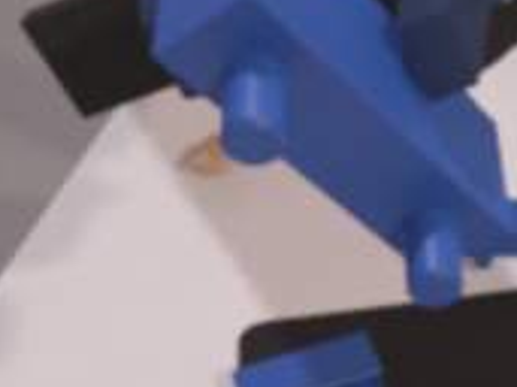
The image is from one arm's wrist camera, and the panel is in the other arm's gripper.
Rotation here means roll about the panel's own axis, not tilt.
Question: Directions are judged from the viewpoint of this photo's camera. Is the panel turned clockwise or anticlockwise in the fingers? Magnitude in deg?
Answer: anticlockwise, 14.0 degrees

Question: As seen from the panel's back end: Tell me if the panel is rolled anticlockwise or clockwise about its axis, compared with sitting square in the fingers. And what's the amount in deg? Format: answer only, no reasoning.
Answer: clockwise, 14.0 degrees

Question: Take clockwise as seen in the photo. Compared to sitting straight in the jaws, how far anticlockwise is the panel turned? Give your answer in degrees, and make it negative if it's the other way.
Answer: +14.0

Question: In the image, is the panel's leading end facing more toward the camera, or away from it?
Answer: toward
